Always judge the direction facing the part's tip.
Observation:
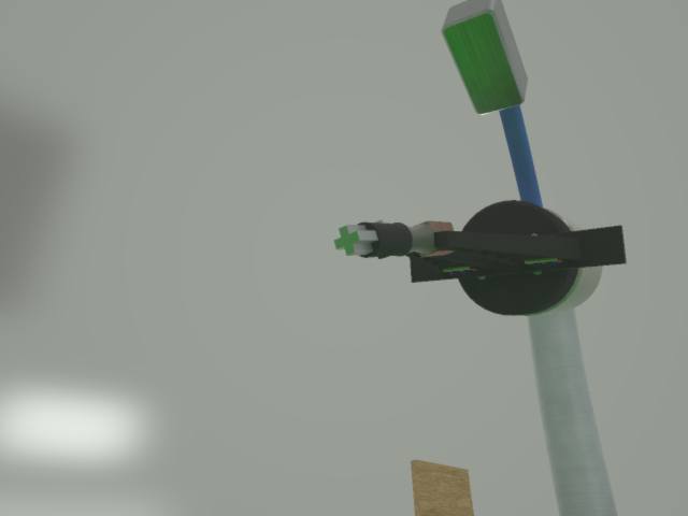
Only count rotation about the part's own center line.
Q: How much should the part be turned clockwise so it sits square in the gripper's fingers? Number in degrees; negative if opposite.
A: 12

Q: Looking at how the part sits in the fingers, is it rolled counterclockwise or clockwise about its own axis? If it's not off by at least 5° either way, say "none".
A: counterclockwise
